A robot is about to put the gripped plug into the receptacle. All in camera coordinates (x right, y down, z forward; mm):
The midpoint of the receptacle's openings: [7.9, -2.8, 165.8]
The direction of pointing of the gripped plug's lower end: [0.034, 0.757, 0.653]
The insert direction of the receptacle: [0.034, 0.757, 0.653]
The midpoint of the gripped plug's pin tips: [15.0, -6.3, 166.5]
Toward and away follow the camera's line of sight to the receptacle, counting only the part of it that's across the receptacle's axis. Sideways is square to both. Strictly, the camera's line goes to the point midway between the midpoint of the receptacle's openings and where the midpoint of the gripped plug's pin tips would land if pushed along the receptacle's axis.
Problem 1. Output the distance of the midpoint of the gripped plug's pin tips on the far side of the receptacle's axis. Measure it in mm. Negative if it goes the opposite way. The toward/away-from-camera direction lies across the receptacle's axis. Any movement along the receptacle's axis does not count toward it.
+3.3
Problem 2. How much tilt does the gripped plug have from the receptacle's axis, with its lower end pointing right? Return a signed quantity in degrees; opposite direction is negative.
0
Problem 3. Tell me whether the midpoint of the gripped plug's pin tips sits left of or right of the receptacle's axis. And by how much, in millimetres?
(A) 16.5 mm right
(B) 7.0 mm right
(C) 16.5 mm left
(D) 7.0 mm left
B
